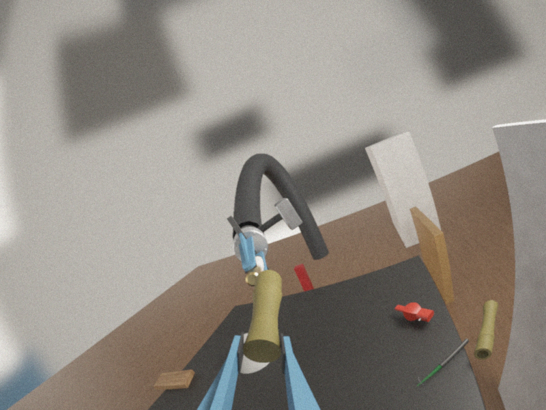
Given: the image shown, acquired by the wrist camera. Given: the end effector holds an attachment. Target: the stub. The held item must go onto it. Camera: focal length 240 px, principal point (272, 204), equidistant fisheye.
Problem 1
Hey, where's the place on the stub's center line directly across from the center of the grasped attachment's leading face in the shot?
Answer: (252, 282)

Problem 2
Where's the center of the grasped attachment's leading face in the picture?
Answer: (268, 280)

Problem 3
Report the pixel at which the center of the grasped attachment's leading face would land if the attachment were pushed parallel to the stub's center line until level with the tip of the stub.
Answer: (268, 277)

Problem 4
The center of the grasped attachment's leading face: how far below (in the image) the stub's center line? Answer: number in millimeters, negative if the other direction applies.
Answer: -2

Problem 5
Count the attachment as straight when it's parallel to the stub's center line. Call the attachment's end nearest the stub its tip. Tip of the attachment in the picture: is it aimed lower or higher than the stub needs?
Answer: higher

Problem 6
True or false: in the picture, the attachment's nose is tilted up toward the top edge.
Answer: True

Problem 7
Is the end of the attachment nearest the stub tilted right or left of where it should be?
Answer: right

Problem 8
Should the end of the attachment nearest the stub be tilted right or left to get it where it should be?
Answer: left

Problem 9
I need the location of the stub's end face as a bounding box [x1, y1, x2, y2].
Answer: [247, 274, 258, 285]

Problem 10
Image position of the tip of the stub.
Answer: (253, 279)

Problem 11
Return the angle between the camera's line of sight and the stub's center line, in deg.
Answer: 13.2 degrees

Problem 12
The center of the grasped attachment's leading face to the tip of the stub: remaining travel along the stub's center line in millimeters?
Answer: Can't tell exactly from nearly end-on: about 0 to 23 mm. A look from the side would settle it.

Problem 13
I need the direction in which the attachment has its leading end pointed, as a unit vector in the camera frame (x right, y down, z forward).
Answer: [0.04, -0.27, 0.96]

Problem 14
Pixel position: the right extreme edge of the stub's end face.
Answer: (258, 279)
